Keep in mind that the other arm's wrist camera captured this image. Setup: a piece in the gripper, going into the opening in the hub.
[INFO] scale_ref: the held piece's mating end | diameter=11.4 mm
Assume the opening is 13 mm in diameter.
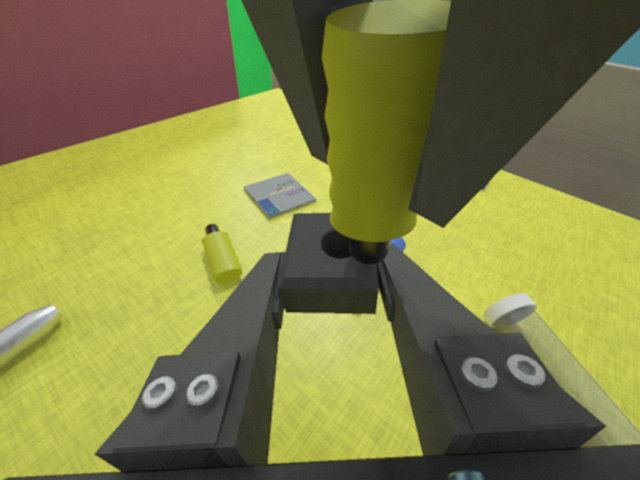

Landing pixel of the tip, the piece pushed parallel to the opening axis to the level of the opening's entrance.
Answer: (367,256)

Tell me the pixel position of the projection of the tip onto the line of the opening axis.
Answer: (340,234)

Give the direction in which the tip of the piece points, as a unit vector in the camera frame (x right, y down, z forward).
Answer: [0.06, 0.59, 0.81]

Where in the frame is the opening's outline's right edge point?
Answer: (361,242)

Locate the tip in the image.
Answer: (368,248)

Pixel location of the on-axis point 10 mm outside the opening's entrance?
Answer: (339,218)

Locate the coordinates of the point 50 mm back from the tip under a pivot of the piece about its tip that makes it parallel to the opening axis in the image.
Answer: (378,38)

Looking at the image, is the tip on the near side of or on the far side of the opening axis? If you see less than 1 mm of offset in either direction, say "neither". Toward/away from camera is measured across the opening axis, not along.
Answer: Near side

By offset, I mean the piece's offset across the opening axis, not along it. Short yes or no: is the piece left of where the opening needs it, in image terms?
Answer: No

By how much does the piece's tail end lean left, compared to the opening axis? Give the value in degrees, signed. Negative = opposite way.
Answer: -2

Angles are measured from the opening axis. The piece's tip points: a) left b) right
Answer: a

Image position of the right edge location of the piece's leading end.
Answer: (387,249)

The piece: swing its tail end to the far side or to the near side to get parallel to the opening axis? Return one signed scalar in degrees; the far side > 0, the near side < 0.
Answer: 8

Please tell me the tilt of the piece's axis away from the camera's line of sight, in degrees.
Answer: 35 deg

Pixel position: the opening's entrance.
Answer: (340,242)

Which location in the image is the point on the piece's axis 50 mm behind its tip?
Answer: (396,51)

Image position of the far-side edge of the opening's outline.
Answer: (341,228)

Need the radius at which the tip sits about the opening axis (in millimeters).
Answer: 10 mm
